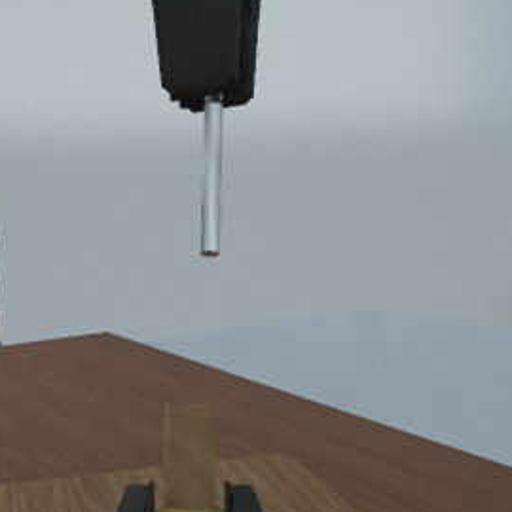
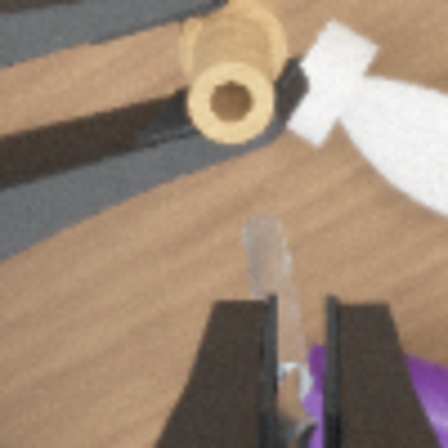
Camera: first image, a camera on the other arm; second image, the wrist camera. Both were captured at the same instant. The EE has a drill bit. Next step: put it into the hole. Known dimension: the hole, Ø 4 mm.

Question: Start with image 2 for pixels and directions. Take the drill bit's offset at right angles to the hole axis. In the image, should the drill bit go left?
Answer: Yes

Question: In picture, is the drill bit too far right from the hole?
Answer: Yes

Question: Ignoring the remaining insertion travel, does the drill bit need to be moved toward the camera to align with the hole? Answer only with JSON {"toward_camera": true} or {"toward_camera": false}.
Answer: {"toward_camera": true}

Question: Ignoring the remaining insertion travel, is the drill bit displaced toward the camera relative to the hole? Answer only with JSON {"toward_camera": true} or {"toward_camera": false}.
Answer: {"toward_camera": false}

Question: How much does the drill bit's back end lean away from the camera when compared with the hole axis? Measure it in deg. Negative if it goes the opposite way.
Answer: 0

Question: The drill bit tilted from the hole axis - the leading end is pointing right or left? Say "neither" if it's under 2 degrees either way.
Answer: Left

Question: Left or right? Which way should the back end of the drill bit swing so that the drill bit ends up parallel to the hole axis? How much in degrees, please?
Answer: Left, 3 degrees

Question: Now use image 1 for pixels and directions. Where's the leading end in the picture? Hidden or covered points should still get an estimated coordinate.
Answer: (209, 255)

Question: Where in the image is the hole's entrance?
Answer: (189, 404)

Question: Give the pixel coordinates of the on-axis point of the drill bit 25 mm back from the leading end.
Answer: (213, 107)

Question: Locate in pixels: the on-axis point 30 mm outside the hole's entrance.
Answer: (190, 212)

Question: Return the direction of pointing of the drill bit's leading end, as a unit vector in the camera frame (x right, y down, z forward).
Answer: [-0.03, 0.98, -0.19]

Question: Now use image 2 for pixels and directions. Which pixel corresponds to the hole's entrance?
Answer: (231, 102)

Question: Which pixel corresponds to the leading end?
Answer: (263, 229)

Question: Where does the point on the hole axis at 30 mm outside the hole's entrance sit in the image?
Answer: (228, 236)

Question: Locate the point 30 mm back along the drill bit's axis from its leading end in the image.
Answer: (293, 421)

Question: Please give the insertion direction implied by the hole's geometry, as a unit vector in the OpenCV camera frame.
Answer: [-0.04, -0.21, 0.98]

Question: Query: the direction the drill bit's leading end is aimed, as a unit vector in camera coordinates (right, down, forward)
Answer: [-0.09, -0.22, 0.97]

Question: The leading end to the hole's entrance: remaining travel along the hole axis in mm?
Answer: 23 mm

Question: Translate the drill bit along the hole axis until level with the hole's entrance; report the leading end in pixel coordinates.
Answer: (260, 126)

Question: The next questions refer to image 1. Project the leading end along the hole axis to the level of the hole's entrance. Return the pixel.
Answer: (210, 404)
